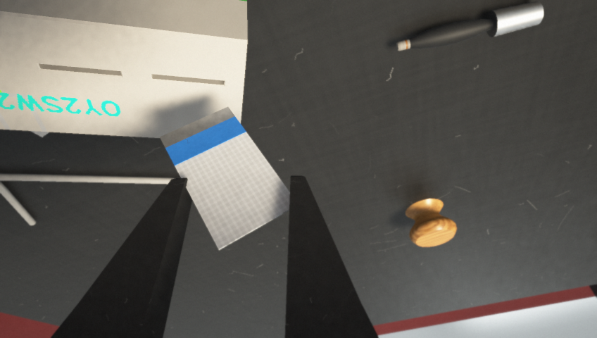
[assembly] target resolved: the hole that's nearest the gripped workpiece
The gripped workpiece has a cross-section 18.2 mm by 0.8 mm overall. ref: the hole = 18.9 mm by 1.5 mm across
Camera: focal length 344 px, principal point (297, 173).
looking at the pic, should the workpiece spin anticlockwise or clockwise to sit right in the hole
clockwise
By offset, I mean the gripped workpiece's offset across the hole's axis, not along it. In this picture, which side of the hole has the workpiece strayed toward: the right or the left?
It has strayed toward the right.
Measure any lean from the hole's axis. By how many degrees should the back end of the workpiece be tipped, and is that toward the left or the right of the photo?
26°, toward the left.
